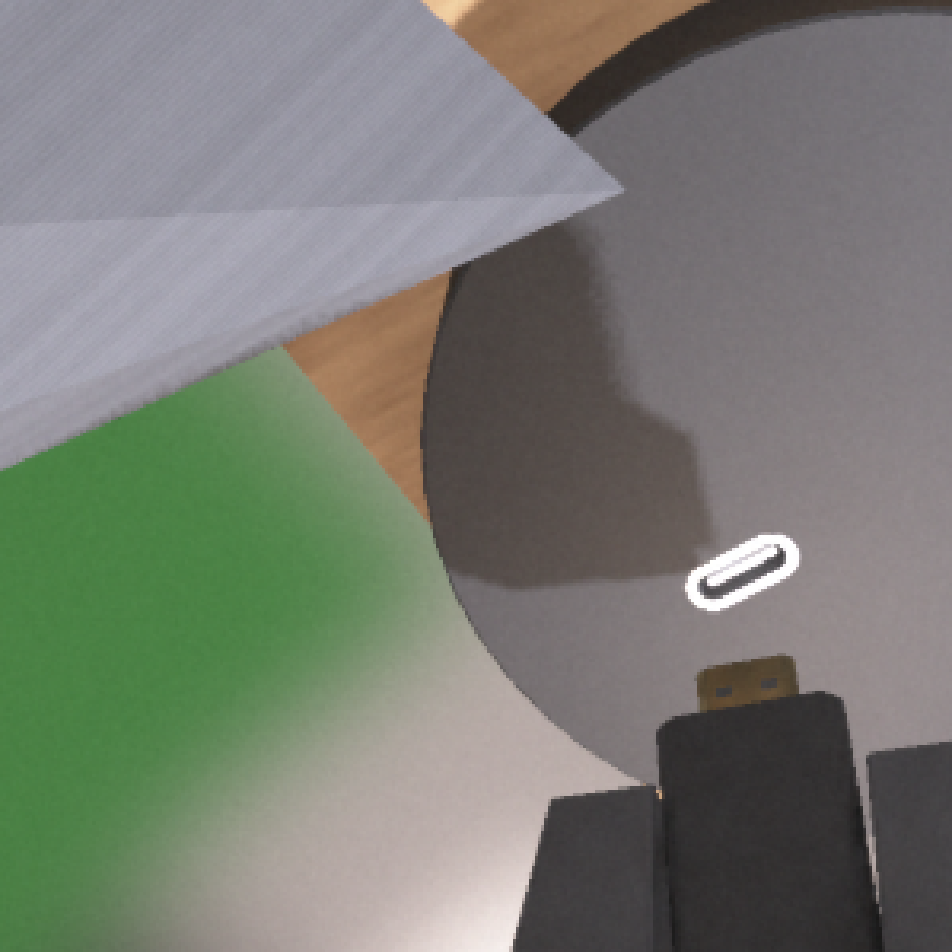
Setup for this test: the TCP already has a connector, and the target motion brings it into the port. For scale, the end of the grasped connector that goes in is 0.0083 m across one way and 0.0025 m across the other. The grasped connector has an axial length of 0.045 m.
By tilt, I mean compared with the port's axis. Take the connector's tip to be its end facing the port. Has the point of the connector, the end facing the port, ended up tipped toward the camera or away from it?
Toward the camera
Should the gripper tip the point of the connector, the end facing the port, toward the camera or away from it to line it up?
Away from it
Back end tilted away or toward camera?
away
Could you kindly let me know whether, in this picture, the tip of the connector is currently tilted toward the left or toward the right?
The tip is tilted toward the left.
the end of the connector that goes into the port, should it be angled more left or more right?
right
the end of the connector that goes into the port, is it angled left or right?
left
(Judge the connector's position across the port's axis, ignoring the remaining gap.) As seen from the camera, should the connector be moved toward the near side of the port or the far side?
near
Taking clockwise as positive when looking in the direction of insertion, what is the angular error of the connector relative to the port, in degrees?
21°
